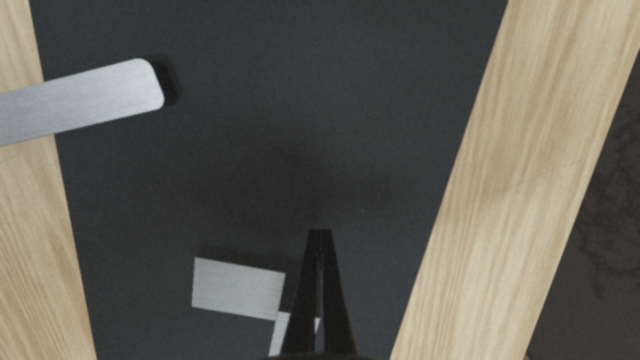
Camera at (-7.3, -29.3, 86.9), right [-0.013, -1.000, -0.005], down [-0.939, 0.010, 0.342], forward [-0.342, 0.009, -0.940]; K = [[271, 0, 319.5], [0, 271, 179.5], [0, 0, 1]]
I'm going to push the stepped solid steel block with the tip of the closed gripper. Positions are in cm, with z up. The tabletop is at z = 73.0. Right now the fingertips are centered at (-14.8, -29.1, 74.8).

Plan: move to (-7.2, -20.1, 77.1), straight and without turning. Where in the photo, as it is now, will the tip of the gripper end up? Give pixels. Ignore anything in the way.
(54, 82)

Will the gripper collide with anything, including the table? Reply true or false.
false

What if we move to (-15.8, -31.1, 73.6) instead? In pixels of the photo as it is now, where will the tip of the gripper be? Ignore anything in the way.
(355, 240)

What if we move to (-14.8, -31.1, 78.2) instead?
(368, 282)

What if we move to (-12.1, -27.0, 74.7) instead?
(275, 187)

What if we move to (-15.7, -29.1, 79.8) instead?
(319, 333)
